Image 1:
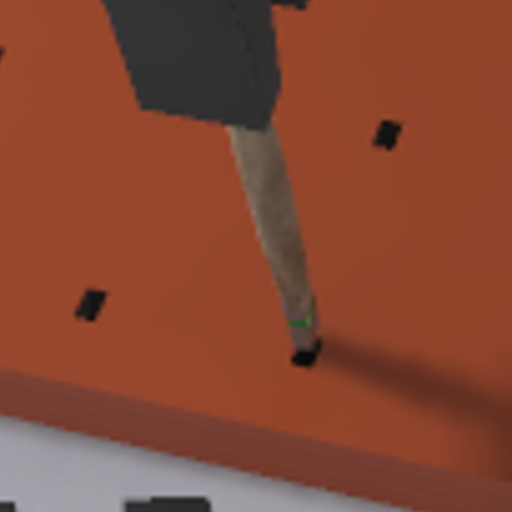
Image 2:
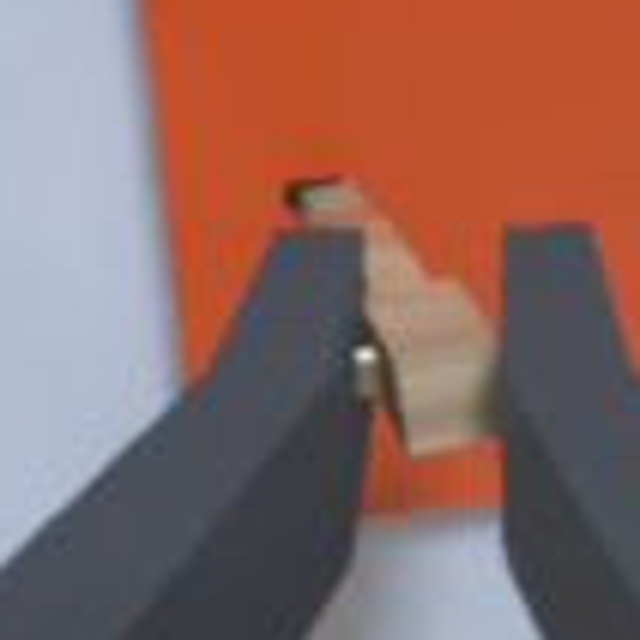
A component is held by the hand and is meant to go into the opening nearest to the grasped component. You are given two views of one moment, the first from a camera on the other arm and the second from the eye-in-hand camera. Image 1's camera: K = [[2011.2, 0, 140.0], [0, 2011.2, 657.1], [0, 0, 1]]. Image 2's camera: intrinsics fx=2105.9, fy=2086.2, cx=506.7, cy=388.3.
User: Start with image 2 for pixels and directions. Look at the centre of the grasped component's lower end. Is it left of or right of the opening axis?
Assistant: Right

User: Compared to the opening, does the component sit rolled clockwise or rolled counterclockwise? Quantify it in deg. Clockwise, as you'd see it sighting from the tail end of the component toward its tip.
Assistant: Hard to tell from this view: somewhere between 10° clockwise and 21° counterclockwise. A closer look or another angle would help.

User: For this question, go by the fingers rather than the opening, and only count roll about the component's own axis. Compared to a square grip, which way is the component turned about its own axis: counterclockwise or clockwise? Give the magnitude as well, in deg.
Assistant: Can't tell exactly from this view: somewhere between 3° clockwise and 28° counterclockwise. A closer look or another angle would help.

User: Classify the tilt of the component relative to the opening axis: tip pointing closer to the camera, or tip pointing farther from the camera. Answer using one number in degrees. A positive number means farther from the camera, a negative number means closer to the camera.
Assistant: 11

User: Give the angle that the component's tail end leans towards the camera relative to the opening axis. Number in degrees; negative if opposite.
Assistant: 11
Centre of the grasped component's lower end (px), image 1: (307, 335)
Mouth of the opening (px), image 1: (306, 351)
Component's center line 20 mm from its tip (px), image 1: (277, 222)
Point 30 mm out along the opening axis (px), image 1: (309, 183)
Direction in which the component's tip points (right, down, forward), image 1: [0.25, 0.55, 0.80]
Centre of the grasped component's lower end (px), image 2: (328, 198)
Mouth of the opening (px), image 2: (313, 195)
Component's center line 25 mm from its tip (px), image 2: (367, 260)
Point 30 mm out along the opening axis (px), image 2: (365, 339)
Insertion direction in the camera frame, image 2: [-0.22, -0.47, 0.86]
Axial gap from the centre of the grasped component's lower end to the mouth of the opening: 1.7 mm
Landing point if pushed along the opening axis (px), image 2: (325, 191)
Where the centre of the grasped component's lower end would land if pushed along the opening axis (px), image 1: (307, 344)
